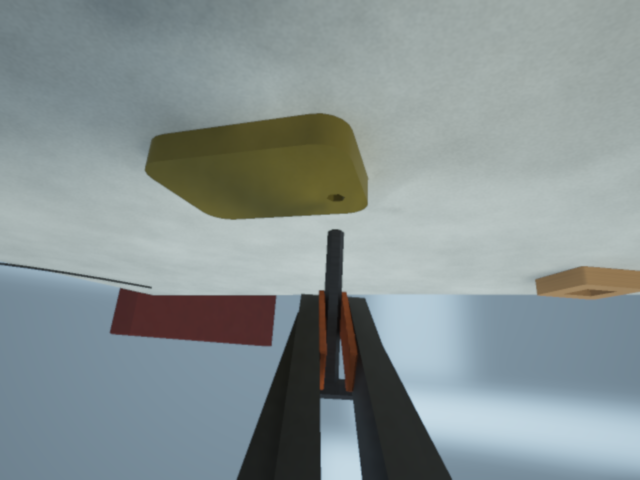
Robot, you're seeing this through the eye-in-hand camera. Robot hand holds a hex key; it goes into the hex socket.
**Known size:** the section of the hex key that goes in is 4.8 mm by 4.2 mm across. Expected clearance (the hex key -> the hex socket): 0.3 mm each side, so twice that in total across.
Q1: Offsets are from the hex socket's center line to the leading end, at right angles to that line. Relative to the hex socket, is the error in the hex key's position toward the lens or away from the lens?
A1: Away from the lens
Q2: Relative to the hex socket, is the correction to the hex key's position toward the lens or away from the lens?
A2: Toward the lens
